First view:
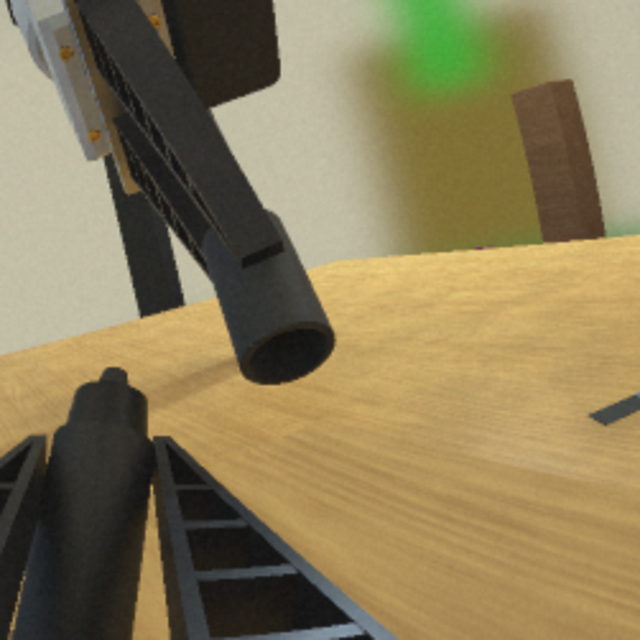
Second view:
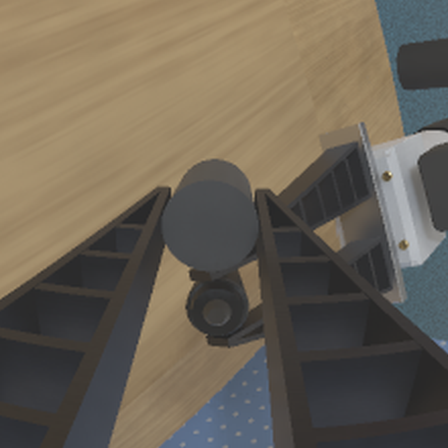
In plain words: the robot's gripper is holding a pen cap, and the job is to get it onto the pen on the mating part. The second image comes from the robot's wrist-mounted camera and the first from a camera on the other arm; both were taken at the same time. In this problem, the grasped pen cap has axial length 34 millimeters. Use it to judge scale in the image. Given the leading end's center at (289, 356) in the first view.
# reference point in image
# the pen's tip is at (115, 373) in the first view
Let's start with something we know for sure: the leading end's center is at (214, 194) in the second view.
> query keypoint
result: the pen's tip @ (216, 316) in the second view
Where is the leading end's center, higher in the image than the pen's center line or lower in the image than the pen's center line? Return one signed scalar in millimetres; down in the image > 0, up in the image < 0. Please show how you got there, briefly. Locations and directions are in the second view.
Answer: Leading end at (214, 194), pen at (216, 316)
Gap along the axis ≈ 2.6 mm
Pushed straight on, it lands at (215, 195)
Its miss has a component of 122.0 px up in the image
Scale that way ≈ 3.58 px/mm
Offset = 122.0 / 3.58 = 34.1 mm
Final answer: -34.1
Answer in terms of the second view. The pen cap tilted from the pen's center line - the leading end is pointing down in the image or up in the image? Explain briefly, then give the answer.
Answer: Leading end at (214, 194)
30 mm back along its center line: (210, 222)
If it were straight, that would be at (212, 186)
The difference has a component of 36.2 px down in the image
At about 4.69 px/mm, that's 36.2 / 4.69 = 7.7 mm
Its back end leans asin(7.7 / 30) = 15° that way, so its leading end points up in the image
Final answer: up
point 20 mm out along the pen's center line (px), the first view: (127, 295)
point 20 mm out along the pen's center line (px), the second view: (215, 332)
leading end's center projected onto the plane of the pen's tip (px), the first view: (289, 367)
